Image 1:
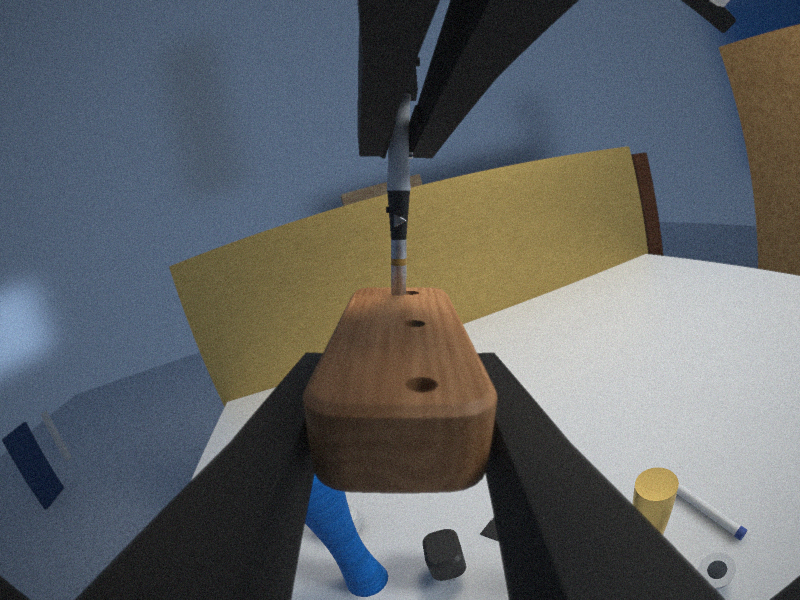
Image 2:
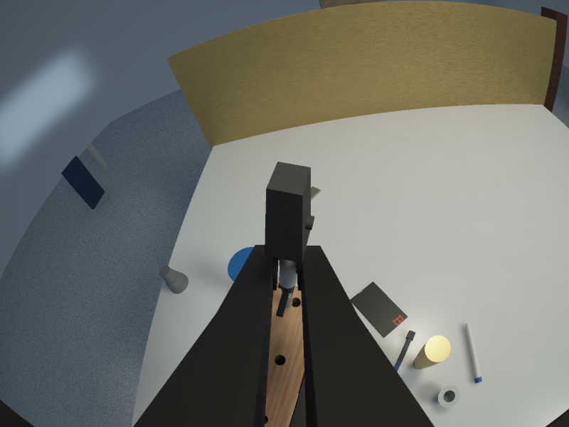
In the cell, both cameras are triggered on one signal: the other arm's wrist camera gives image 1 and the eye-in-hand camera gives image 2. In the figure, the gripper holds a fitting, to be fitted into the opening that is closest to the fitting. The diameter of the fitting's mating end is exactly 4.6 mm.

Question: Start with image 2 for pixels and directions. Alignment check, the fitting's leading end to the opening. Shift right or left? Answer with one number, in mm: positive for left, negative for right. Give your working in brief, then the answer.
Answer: Tip at (287, 303), opening at (295, 302)
Gap along the axis ≈ 0.2 mm
Pushed straight in, it lands at (287, 304)
Its miss has a component of 8.2 px left
Scale that way ≈ 2.04 px/mm
Offset = 8.2 / 2.04 = 4.0 mm
=> -4.0
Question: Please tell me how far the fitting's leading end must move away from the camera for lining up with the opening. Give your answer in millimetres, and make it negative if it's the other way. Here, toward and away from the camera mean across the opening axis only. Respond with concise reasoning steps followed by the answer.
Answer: Image 2: tip at (287, 303), opening at (295, 302)
Image 1: tip at (398, 293), opening at (410, 292)
Let g be the gap along the axis, d the offset away from image 2's camera, and s the offset to the right in image 2
s ≈ -4.0 mm
In image 2 it looks -1.2 mm out along the axis: 0.31 g + 0.95 d + 0.05 s = -1.2
In image 1 it looks -0.3 mm out along the axis: 0.97 g + 0.23 d + 0.05 s = -0.3
Solving: g = 0.2 mm, d = -1.1 mm
=> 1.1
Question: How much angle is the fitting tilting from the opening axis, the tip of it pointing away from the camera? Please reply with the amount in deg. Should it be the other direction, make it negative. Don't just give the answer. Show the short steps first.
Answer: If it were straight, the fitting would be seen about 17° from end-on
It's seen about 17° from end-on
Its rear end leans 17 - 17 = 0°
=> 0
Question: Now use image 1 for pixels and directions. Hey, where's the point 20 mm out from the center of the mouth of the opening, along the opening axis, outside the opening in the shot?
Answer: (411, 227)
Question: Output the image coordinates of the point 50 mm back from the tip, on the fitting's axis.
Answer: (398, 127)
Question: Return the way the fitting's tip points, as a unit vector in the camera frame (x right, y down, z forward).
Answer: [0.00, 0.97, 0.26]
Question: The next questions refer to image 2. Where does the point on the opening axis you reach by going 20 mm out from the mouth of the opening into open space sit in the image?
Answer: (297, 288)
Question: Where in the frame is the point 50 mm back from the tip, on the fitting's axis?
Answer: (288, 257)
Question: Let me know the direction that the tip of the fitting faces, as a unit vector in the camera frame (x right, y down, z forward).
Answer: [0.01, 0.60, 0.80]
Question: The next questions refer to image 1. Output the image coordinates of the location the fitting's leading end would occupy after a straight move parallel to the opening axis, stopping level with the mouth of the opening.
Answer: (398, 294)
